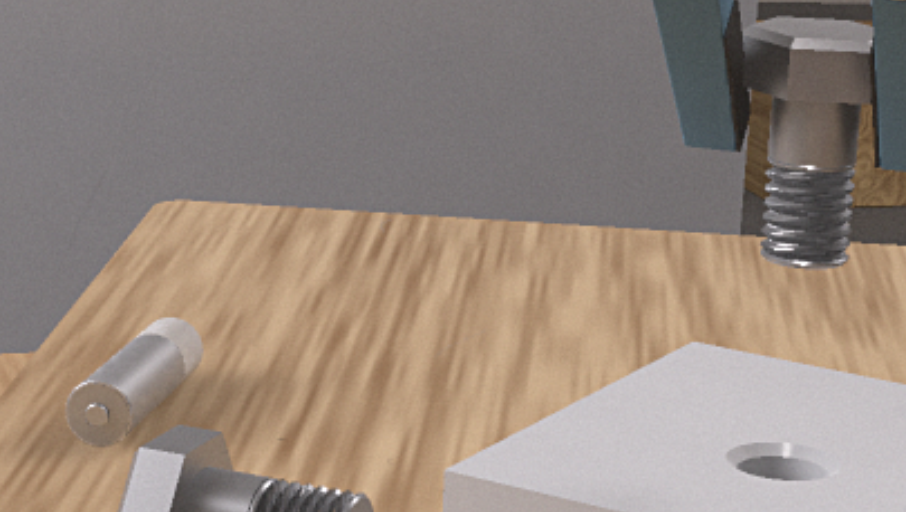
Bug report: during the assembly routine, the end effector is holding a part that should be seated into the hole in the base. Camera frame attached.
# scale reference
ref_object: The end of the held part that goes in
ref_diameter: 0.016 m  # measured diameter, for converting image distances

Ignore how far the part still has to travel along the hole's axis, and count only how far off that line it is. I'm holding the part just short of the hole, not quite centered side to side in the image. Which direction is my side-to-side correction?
Leftward.
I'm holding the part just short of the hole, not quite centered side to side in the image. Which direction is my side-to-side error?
Rightward.
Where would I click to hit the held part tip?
[803, 258]
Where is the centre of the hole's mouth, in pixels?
[783, 461]
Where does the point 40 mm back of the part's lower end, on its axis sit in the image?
[822, 35]
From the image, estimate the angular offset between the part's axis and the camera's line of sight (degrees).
76°
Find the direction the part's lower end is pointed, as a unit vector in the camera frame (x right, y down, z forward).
[-0.07, 0.98, 0.20]
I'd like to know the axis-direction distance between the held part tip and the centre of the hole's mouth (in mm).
38.0 mm
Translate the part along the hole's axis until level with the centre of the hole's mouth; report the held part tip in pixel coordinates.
[787, 463]
